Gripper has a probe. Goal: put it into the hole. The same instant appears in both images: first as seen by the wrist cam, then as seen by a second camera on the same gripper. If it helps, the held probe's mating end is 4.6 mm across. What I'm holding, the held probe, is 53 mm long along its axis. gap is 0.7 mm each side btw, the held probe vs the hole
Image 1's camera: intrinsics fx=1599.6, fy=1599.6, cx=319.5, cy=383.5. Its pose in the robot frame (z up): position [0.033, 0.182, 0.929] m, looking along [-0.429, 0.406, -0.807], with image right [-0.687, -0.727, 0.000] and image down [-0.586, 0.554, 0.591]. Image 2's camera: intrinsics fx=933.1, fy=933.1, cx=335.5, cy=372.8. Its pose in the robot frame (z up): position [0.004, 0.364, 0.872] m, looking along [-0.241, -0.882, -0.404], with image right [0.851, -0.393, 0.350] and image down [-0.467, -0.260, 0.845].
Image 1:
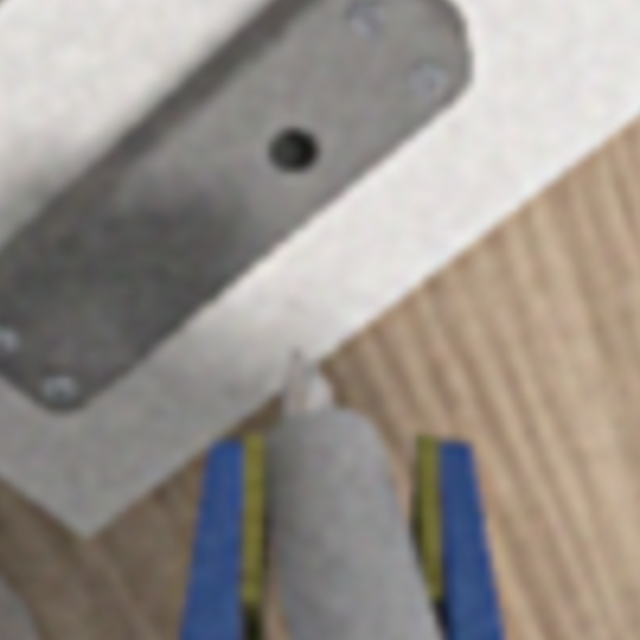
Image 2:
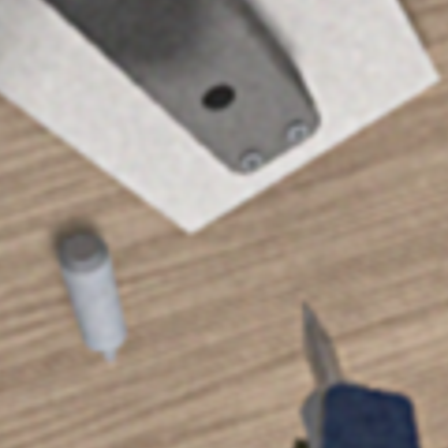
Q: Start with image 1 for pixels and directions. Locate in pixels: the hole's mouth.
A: (293, 151)
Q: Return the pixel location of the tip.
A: (295, 351)
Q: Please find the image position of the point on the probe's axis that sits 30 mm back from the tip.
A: (346, 564)
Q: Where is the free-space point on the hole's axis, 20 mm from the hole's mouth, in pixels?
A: (290, 239)
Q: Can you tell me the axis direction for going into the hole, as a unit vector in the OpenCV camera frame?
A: [0.00, -0.59, 0.81]
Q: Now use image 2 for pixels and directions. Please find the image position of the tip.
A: (304, 302)
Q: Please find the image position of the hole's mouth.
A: (218, 97)
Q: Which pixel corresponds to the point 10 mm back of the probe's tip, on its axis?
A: (323, 362)
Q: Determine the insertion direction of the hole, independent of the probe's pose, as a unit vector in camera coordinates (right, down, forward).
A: [-0.35, -0.85, 0.40]
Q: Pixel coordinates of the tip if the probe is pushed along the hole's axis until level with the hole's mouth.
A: (221, 101)
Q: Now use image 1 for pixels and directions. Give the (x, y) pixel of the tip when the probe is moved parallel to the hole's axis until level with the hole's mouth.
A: (299, 146)
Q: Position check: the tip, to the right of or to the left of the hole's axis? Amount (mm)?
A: right, 0.8 mm
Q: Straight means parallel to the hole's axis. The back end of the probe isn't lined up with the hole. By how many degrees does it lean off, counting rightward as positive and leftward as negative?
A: +9°
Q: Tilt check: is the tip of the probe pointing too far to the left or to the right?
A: left
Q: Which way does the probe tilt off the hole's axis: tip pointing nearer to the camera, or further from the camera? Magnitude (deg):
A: 0 degrees
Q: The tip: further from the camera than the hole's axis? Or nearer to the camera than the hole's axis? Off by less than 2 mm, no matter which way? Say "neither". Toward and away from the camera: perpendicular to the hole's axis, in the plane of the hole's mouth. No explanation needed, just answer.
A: neither
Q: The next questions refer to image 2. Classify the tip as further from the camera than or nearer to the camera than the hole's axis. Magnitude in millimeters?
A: further, 1.0 mm
